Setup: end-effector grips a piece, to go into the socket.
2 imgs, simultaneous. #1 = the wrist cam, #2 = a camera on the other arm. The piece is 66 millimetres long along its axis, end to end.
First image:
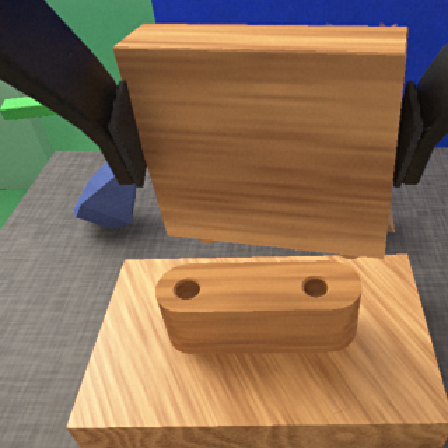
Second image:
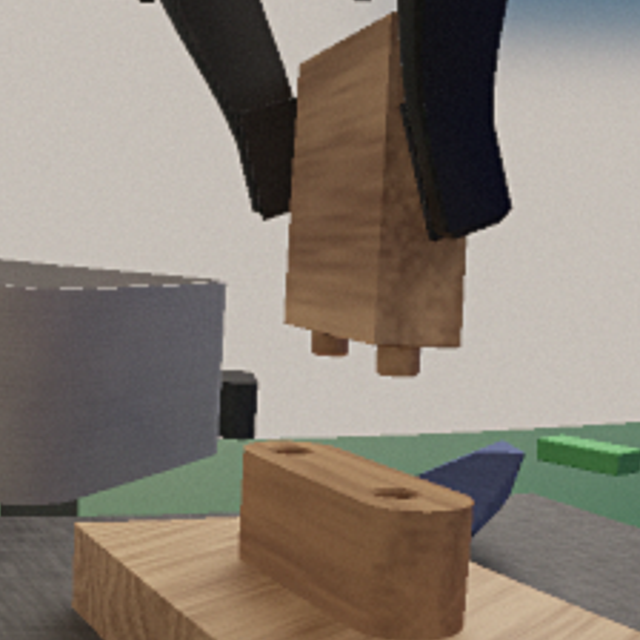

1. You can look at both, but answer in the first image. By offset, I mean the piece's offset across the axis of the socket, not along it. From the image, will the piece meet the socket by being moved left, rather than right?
Yes
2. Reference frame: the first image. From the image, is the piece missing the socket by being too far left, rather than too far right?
No
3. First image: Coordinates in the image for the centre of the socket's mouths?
(251,287)
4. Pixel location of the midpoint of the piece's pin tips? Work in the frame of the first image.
(278,243)
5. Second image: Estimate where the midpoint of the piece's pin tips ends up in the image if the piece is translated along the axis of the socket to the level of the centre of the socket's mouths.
(353,480)
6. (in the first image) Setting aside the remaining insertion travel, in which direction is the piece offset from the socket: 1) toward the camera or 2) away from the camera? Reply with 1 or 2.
1
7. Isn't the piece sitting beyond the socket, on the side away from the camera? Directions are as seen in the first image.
No
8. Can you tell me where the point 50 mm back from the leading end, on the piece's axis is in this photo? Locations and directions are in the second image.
(373,122)
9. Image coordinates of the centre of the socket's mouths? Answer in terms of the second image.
(339,470)
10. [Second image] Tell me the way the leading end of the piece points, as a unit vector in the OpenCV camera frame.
[-0.06, 0.99, -0.13]
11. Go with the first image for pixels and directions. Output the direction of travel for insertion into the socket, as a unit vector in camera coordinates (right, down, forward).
[0.03, 0.75, 0.66]
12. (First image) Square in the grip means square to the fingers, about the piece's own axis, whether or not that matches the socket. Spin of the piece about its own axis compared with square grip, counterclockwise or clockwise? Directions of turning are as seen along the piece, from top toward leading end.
clockwise
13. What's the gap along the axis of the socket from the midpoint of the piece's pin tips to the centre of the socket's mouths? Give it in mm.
24.5 mm
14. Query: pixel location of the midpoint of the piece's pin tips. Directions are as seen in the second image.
(360,364)
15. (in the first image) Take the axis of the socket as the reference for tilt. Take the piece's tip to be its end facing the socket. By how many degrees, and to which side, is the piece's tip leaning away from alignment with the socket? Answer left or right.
2 degrees, right
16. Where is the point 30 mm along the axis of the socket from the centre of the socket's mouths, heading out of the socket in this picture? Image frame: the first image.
(244,226)
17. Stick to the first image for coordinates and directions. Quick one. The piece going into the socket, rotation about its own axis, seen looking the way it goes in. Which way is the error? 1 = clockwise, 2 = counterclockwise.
1
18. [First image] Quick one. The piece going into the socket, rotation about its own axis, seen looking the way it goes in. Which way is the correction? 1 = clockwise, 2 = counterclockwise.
2
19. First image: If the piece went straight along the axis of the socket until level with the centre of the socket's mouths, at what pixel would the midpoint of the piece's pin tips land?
(280,292)
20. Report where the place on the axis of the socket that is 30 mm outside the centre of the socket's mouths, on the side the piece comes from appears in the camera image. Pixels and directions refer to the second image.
(347,332)
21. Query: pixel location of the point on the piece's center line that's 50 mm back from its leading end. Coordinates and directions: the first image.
(265,101)
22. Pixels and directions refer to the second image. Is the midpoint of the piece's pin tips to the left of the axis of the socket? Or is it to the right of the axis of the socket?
right
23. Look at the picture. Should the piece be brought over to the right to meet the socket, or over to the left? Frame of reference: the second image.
left
